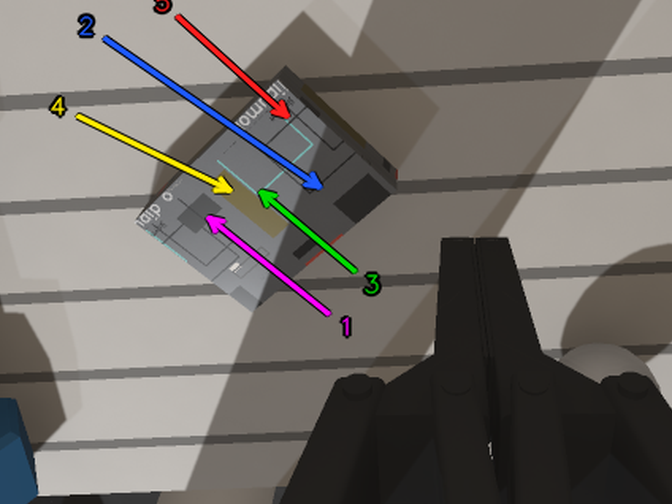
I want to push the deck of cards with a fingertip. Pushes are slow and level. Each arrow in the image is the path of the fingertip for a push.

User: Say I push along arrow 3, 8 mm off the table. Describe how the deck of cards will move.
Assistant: It slides along with almost no turn.
